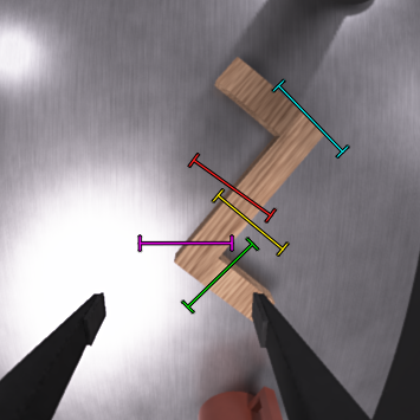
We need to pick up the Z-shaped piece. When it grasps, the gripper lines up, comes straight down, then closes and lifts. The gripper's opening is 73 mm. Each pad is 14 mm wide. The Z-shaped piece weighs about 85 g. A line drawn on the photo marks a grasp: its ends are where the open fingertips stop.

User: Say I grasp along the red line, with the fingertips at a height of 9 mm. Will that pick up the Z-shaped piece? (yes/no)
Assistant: yes
